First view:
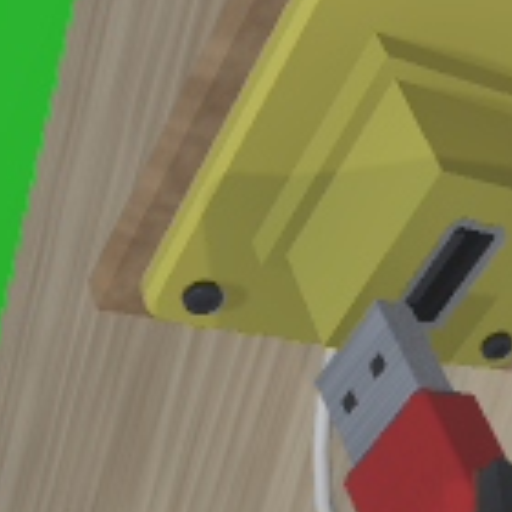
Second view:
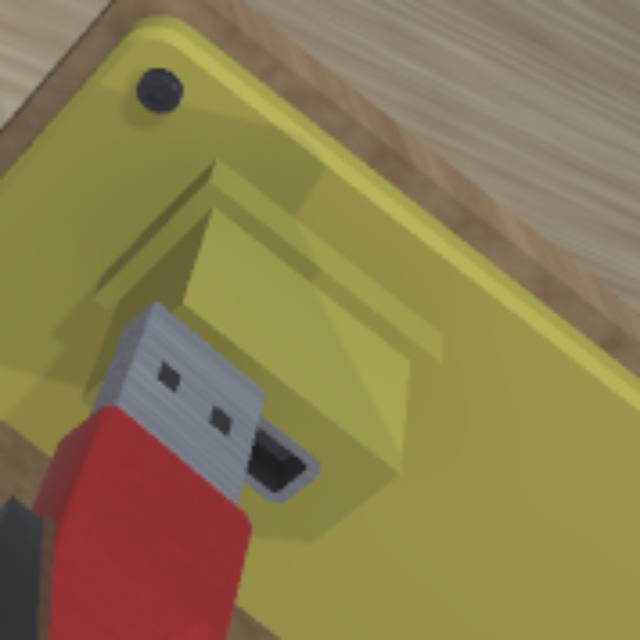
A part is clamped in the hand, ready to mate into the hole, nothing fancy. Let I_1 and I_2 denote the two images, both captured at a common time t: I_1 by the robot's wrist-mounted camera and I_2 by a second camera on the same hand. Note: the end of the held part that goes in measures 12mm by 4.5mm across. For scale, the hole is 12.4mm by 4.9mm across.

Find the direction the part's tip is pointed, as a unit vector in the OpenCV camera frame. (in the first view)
[-0.40, -0.80, 0.46]
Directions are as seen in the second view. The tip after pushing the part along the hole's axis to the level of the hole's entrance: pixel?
[201, 338]
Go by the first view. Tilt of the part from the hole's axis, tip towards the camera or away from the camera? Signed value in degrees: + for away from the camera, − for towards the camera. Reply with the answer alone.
-2
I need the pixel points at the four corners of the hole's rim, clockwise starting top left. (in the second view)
[163, 406], [195, 376], [309, 466], [275, 494]
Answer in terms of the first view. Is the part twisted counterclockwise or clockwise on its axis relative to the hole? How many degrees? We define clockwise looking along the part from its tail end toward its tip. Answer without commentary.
2° clockwise
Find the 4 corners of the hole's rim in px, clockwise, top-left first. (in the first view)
[457, 225], [497, 235], [432, 323], [393, 316]
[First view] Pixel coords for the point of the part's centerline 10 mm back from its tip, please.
[398, 420]
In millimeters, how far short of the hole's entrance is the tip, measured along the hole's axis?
2.2 mm
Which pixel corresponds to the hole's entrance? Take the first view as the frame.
[444, 276]
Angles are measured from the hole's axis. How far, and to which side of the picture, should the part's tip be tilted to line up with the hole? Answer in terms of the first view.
2° to the right
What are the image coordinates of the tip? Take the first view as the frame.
[360, 342]
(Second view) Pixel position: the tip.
[195, 357]
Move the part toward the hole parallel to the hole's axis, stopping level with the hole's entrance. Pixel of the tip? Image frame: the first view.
[353, 326]
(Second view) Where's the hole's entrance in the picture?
[236, 436]
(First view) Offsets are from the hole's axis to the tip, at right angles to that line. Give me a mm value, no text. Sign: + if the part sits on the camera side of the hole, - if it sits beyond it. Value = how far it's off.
-1.2
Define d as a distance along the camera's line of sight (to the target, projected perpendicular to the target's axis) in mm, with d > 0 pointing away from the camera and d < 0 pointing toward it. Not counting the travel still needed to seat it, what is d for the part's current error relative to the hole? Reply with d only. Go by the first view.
1.2
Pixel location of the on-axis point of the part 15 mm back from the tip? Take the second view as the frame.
[145, 513]
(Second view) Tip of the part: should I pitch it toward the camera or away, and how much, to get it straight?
Away, 3°
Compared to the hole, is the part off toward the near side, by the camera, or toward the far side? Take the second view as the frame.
Toward the near side, 9.0 mm.
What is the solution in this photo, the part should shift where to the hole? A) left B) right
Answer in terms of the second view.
B
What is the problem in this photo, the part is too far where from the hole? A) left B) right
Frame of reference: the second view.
A
